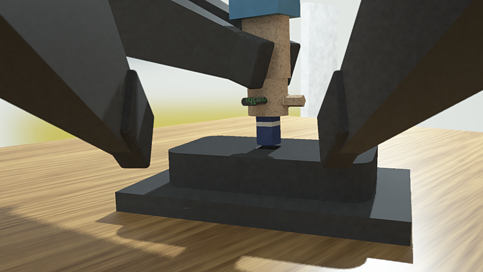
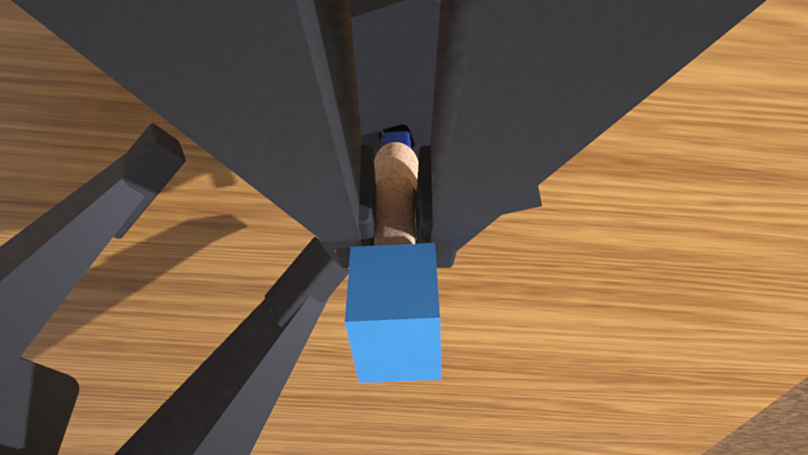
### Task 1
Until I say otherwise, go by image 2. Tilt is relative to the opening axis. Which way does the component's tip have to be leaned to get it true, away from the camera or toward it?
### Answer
Toward

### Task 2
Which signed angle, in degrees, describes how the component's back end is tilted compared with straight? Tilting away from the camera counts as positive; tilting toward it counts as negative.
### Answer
-2°

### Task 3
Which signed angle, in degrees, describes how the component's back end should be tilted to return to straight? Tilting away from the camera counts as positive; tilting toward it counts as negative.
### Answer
+2°

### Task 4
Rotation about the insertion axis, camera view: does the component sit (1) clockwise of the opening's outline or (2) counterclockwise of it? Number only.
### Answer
1

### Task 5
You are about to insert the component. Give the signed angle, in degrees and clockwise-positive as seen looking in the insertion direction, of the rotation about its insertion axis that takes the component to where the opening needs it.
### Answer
-14°

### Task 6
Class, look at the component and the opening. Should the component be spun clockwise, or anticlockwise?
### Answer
anticlockwise
